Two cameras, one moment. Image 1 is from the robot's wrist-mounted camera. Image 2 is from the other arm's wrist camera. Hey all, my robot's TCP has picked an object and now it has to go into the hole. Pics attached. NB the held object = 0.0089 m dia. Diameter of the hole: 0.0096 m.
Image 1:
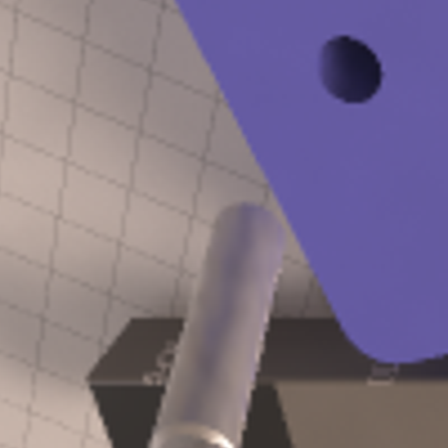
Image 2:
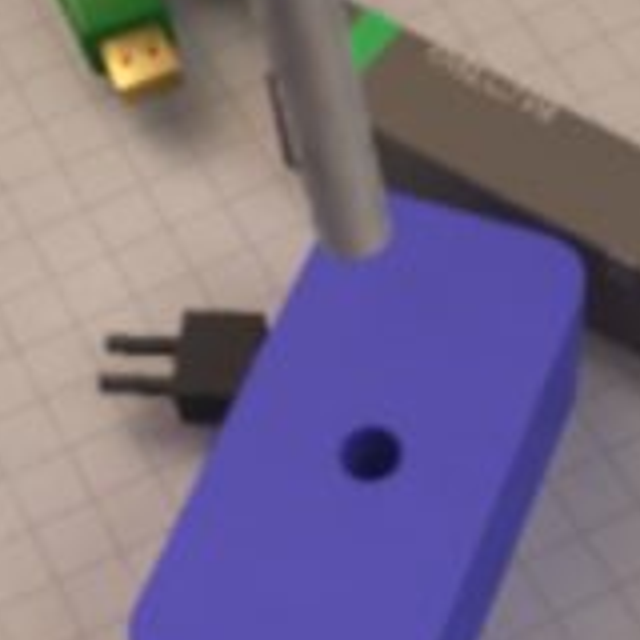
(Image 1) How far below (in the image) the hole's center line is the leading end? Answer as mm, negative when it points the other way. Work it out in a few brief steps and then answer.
Leading end at (250, 231), hole at (349, 70)
Gap along the axis ≈ 41.6 mm
Pushed straight in, it lands at (350, 93)
Its miss has a component of 23.0 px down in the image
Scale that way ≈ 6.95 px/mm
Offset = 23.0 / 6.95 = 3.3 mm
Answer: 3.3

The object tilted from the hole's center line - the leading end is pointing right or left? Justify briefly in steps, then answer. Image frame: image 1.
Leading end at (250, 231)
30 mm back along its center line: (212, 376)
If it were straight, that would be at (157, 358)
The difference has a component of 51.0 px right
At about 8.55 px/mm, that's 51.0 / 8.55 = 6.0 mm
Its rear end leans asin(6.0 / 30) = 12° that way, so its leading end points left
Answer: left

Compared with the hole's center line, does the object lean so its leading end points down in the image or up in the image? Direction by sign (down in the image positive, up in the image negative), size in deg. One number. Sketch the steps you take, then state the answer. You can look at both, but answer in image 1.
Leading end at (250, 231)
30 mm back along its center line: (212, 376)
If it were straight, that would be at (157, 358)
The difference has a component of 15.3 px down in the image
At about 7.88 px/mm, that's 15.3 / 7.88 = 1.9 mm
Its rear end leans asin(1.9 / 30) = 4° that way, so its leading end points up in the image
Answer: -4
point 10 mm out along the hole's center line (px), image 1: (327, 99)
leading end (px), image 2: (356, 241)
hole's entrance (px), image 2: (370, 453)
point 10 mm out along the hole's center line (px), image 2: (363, 413)
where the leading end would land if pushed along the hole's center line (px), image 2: (386, 439)

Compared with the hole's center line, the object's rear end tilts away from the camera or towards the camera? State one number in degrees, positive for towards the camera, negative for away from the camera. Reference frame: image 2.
-11

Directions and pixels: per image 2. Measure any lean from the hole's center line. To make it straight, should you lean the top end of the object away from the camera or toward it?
toward

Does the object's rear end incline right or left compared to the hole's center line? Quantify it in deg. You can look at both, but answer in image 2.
left, 4 degrees

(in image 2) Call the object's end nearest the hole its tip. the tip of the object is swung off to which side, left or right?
right
